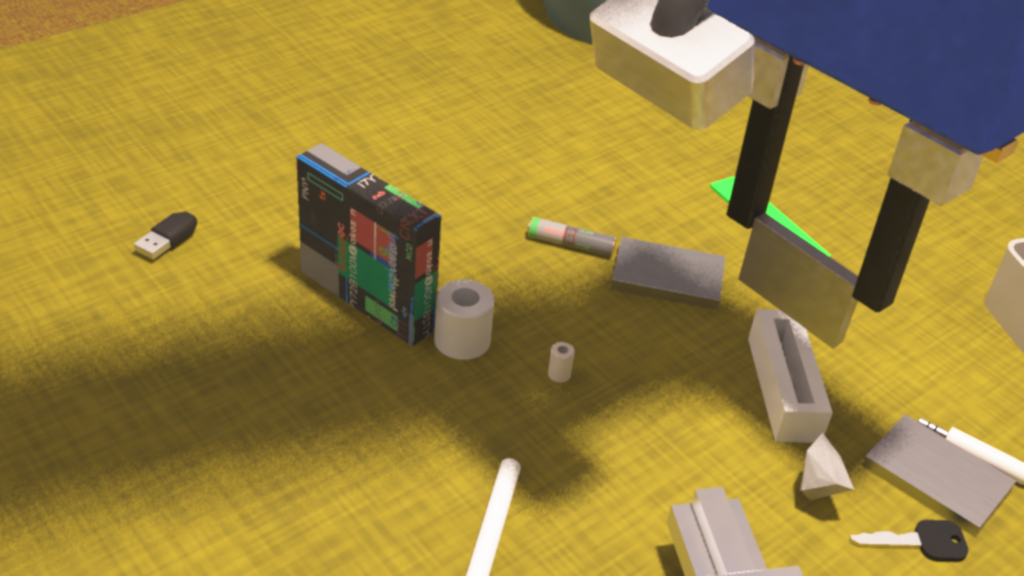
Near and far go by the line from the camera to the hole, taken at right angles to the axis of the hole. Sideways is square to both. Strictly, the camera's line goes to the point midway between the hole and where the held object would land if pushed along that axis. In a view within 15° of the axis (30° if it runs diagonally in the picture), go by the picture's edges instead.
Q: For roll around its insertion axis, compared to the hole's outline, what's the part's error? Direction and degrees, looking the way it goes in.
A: Counterclockwise 39°
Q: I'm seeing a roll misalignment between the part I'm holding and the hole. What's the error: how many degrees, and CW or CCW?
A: 39° CCW
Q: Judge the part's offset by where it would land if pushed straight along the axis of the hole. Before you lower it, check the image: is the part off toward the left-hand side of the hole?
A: Yes
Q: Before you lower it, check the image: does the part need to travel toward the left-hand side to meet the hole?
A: No
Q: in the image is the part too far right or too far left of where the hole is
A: too far left
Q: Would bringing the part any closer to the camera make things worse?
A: Yes
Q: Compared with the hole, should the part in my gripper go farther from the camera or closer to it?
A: It should go farther from the camera.
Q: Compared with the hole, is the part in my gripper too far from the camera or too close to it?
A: It's too close to the camera.
